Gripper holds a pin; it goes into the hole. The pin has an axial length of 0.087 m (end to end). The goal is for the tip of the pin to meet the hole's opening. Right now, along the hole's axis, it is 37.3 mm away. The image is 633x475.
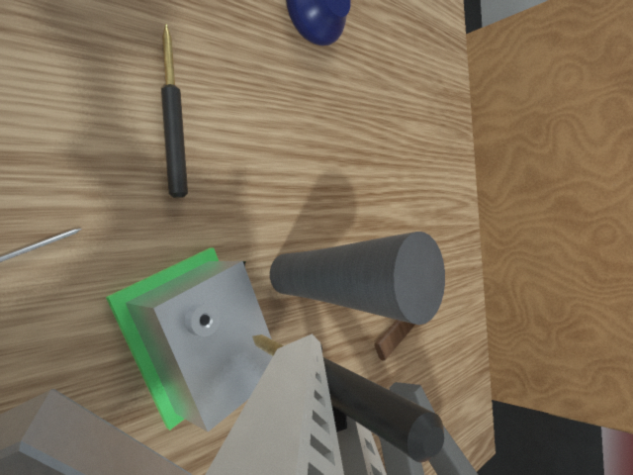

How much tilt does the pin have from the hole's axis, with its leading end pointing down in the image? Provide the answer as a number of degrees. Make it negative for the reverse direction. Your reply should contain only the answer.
-7
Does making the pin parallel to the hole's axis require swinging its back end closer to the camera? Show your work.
Leading end at [253, 336]
50 mm back along its center line: [326, 379]
If it were straight, that would be at [358, 359]
The difference has a component of 24.1 px closer to the camera
At about 2.48 px/mm, that's 24.1 / 2.48 = 9.7 mm
Its back end leans asin(9.7 / 50) = 11° that way, so its leading end points farther from the camera
Final answer: No
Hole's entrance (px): [206, 320]
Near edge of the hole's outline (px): [201, 319]
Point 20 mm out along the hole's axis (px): [231, 325]
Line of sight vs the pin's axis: 26 degrees
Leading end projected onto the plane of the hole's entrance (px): [202, 325]
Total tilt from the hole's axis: 14 degrees
